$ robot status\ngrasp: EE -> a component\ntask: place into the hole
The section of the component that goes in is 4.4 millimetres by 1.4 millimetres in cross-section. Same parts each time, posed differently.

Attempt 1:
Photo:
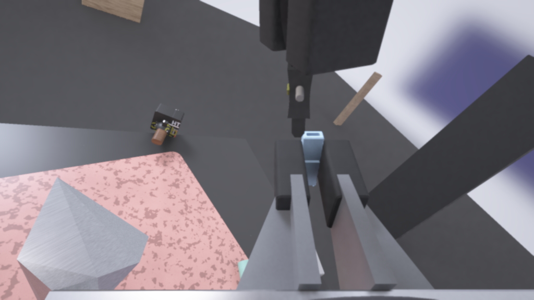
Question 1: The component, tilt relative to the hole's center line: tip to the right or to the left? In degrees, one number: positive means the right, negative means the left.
2

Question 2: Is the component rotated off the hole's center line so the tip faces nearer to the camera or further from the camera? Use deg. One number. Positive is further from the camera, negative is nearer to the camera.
6

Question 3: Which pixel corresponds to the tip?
(297, 136)

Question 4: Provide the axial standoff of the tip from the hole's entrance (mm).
3.4 mm

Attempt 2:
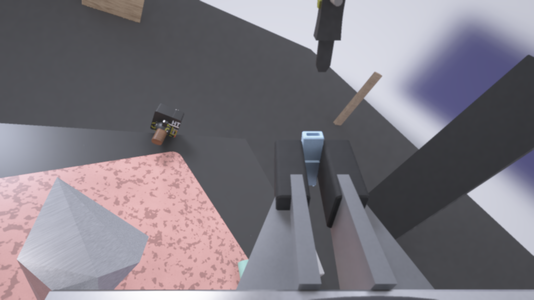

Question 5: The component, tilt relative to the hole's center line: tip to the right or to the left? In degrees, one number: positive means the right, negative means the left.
0

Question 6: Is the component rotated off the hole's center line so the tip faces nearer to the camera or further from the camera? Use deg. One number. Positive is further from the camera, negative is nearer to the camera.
0

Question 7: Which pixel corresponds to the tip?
(321, 71)

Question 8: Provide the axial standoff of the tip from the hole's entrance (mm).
23.8 mm

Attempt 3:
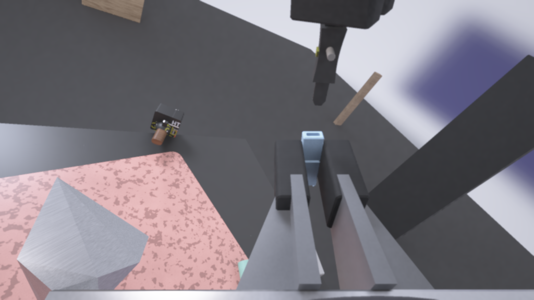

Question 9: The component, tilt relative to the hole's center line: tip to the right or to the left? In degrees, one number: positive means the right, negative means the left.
-3

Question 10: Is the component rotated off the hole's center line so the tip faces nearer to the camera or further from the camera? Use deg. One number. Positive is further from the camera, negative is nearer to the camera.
4

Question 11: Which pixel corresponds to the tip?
(317, 104)

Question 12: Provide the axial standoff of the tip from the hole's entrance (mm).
11.1 mm
